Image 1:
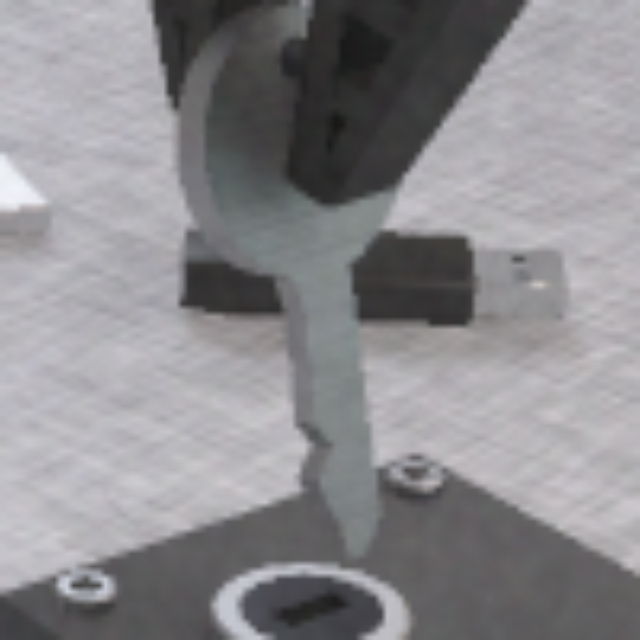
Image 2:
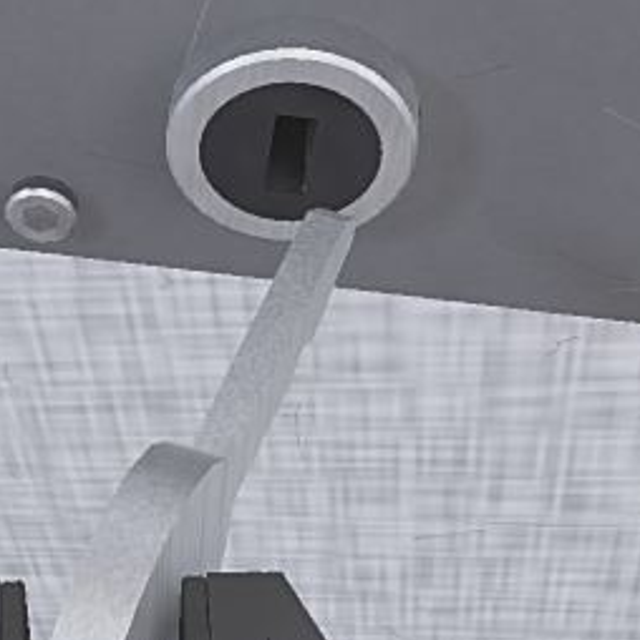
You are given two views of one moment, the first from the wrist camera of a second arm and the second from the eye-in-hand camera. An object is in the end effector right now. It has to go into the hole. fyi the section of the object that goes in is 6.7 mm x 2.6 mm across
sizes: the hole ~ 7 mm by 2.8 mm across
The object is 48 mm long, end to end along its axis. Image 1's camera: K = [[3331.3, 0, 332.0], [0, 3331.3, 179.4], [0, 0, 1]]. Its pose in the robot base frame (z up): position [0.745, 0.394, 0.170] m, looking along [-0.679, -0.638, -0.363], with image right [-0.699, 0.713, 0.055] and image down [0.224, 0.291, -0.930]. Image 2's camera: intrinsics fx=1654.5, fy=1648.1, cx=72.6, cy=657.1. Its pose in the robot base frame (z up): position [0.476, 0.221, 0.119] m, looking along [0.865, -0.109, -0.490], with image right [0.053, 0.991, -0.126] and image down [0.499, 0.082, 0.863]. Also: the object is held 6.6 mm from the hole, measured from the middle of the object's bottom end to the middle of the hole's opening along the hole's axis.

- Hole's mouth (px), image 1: (311, 609)
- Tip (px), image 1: (347, 555)
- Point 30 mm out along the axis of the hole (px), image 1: (330, 291)
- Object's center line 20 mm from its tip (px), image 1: (317, 327)
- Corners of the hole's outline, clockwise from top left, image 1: (270, 614), (331, 592), (352, 605), (291, 627)
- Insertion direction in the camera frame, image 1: [-0.05, 0.93, 0.36]
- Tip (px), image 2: (336, 224)
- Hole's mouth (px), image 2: (289, 154)
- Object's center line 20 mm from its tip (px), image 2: (231, 439)
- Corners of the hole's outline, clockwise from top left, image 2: (276, 113), (318, 118), (302, 193), (262, 189)
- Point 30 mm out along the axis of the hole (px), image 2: (259, 504)
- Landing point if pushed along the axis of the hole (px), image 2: (340, 154)
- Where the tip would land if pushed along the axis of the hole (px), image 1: (342, 624)

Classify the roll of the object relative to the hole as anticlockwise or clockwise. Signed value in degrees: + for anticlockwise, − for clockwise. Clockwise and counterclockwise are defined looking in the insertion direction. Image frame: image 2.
+4

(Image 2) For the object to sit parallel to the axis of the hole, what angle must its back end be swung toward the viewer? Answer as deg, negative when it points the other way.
-2

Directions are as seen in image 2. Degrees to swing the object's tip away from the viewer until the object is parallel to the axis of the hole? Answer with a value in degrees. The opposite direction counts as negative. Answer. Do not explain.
-2

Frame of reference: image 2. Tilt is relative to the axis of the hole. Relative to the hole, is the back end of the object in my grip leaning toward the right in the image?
No

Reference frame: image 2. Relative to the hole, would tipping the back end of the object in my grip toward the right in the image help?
Yes

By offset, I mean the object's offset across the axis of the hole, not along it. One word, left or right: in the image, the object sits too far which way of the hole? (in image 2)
right

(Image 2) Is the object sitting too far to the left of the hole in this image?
No

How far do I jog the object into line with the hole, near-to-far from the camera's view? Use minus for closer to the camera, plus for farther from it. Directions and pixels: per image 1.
+2 mm

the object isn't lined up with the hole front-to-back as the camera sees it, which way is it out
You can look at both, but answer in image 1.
forward, toward the camera

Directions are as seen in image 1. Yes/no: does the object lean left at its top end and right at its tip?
yes
